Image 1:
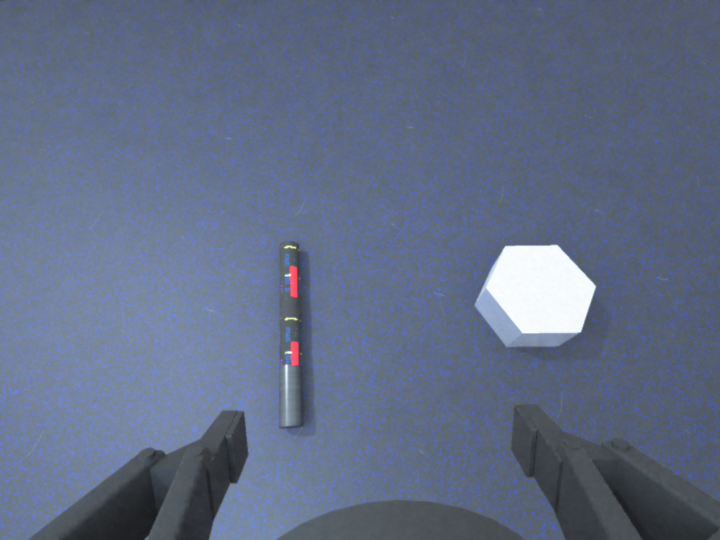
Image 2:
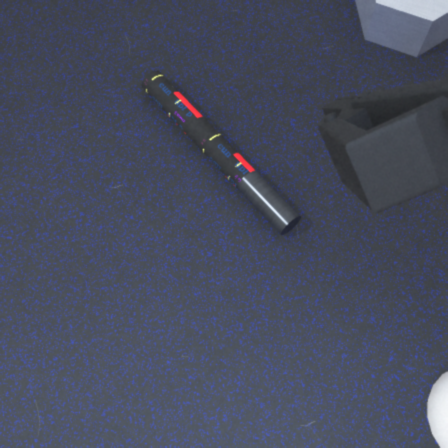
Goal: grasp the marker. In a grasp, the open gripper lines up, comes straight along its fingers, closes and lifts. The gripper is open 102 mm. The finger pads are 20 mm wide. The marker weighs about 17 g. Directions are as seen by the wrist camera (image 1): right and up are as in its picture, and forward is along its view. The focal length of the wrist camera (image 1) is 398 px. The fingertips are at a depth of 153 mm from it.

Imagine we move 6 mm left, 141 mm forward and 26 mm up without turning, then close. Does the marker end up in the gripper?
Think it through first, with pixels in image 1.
Open fingertips: (293, 319) and (431, 317)
Their height above the table: 13 mm
Way in: a finger hits the marker at (287, 337).
Answer: No.
